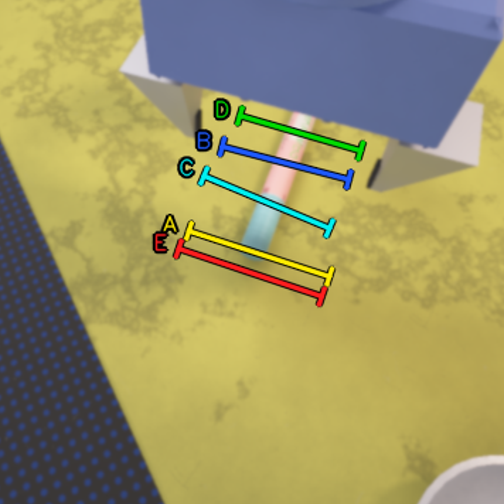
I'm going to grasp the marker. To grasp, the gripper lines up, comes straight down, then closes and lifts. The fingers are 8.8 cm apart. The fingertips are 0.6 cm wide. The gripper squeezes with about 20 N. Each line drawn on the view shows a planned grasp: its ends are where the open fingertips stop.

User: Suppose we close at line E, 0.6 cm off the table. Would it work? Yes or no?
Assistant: No
